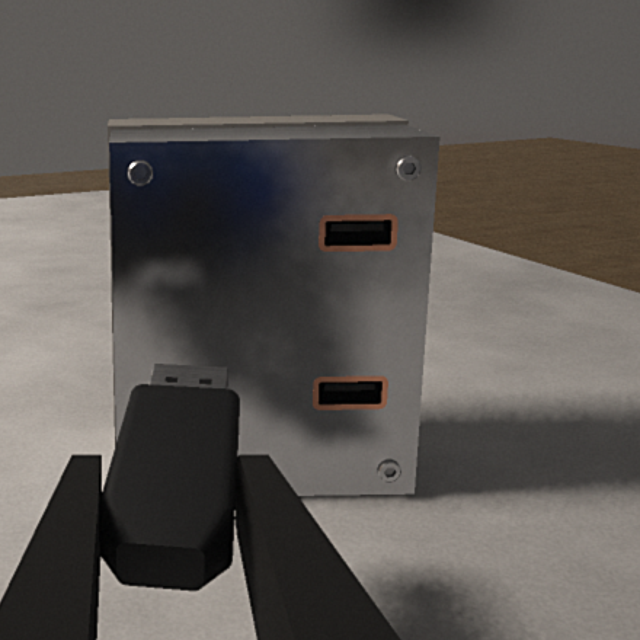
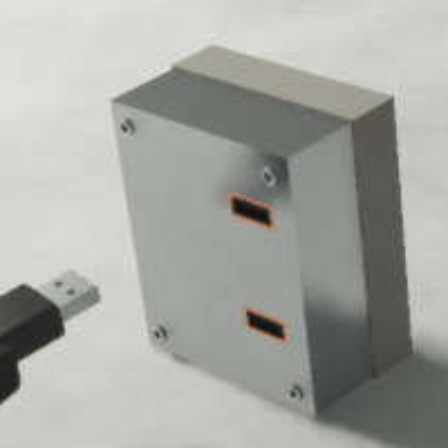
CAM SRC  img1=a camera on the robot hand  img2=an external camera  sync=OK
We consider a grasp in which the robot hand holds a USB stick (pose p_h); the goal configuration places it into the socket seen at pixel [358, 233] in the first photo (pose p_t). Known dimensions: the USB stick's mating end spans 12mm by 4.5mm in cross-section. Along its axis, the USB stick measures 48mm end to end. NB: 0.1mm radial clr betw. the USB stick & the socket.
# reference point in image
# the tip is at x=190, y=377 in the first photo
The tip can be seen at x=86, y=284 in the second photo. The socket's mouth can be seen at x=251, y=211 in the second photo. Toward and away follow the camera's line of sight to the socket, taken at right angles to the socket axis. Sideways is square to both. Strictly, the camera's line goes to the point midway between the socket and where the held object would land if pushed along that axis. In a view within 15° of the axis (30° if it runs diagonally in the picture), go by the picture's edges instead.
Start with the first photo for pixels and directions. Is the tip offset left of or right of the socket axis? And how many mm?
36.9 mm left

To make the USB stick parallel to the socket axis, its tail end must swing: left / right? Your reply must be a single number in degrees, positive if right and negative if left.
+9

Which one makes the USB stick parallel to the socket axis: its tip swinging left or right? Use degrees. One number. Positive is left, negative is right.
+9

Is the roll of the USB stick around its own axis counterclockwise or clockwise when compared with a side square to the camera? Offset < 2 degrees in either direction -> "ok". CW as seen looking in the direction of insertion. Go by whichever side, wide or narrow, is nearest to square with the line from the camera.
counterclockwise

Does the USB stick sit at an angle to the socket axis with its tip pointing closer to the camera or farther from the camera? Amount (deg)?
1 degree closer

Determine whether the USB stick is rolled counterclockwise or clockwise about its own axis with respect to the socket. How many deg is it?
1 degree clockwise

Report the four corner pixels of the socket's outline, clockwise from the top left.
x=325, y=220, x=392, y=219, x=390, y=245, x=324, y=246

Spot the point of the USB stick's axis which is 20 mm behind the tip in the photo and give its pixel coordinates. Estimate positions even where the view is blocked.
x=180, y=440

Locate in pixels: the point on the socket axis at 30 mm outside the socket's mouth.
x=405, y=274

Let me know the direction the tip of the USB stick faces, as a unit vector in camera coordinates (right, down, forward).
[0.14, -0.35, 0.93]

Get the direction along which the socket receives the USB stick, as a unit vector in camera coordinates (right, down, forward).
[0.00, -0.26, 0.96]

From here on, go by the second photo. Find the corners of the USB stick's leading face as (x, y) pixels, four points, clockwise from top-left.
x=70, y=268, x=98, y=286, x=102, y=301, x=74, y=283

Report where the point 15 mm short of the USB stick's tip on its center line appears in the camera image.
x=34, y=314

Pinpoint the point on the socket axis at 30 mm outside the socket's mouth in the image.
x=159, y=265

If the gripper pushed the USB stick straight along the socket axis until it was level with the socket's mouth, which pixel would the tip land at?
x=165, y=238

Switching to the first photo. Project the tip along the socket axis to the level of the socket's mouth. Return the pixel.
x=181, y=326
